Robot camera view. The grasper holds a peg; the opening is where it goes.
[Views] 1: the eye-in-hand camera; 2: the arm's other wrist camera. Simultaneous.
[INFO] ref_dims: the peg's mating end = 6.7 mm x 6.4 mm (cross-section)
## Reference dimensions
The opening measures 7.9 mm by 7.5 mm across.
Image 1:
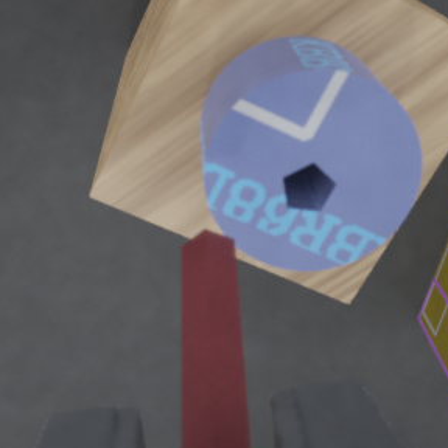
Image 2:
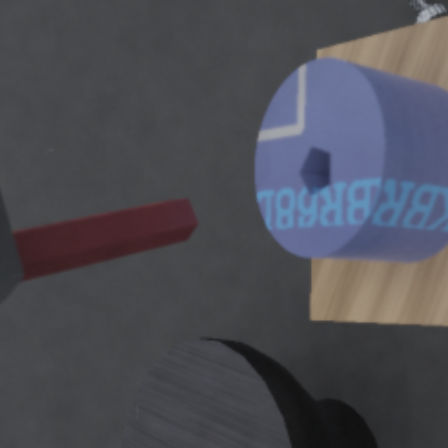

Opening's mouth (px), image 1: (308, 189)
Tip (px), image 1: (209, 248)
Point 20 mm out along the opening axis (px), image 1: (334, 255)
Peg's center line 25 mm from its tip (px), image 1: (216, 420)
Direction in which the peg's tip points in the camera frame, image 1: [-0.02, -0.64, 0.77]
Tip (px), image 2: (182, 217)
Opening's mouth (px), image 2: (316, 170)
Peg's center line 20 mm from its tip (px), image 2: (61, 244)
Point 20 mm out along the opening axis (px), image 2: (202, 154)
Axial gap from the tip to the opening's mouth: 15.0 mm
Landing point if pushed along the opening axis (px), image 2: (265, 224)
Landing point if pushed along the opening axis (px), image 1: (205, 200)

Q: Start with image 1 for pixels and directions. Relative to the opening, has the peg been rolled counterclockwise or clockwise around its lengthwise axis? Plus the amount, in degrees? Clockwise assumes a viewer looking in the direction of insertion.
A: Counterclockwise, 18°

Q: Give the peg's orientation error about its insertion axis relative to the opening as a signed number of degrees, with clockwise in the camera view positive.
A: -18°

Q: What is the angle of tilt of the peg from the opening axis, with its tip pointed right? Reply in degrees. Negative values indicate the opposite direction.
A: 4

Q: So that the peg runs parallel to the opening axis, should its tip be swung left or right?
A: Left

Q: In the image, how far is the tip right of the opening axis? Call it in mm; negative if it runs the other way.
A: -14.7

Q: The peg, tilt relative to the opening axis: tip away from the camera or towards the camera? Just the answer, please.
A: Towards

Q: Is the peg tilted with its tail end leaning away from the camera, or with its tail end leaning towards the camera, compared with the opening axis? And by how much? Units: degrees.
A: Away, 16°
